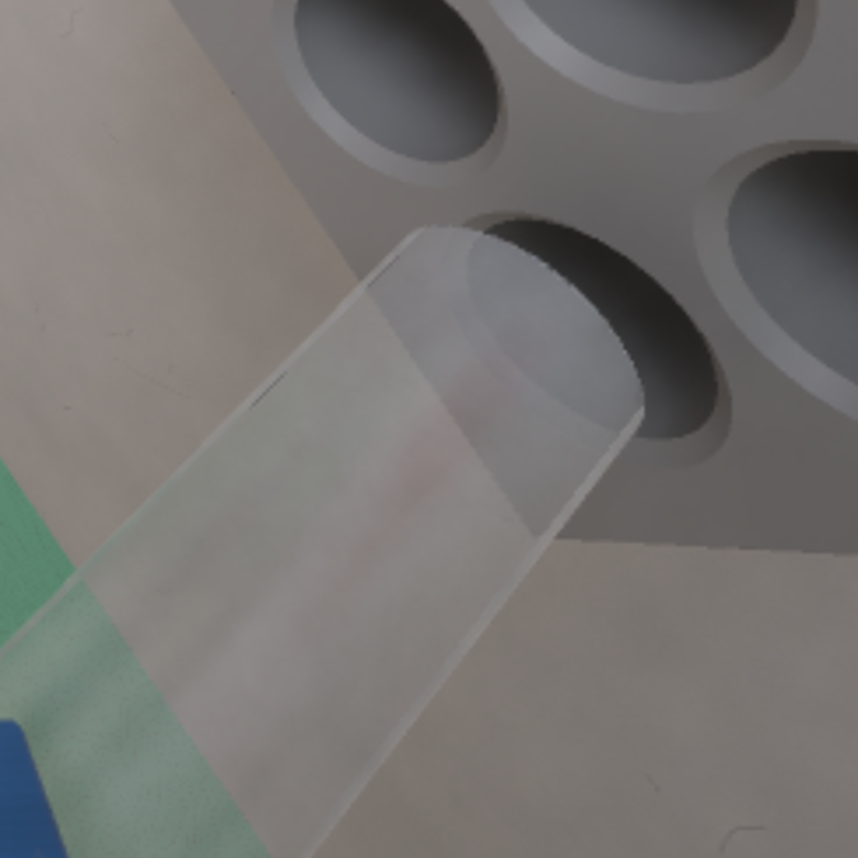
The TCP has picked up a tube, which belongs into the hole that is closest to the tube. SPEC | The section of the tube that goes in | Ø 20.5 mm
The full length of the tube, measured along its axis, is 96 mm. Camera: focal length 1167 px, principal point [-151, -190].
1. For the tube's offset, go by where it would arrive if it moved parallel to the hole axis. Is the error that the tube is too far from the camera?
No
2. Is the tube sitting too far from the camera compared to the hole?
No
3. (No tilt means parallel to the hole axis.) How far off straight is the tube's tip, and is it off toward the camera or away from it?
7°, toward the camera
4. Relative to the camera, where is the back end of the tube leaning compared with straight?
Away from the camera
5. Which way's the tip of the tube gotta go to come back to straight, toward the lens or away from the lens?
Away
